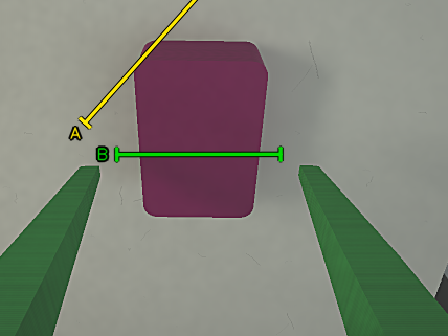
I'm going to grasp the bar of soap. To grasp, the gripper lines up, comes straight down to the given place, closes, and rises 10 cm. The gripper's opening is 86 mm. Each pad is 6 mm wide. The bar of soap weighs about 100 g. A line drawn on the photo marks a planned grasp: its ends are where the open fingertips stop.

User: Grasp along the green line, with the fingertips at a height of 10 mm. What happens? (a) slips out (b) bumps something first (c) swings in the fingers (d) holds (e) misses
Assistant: d
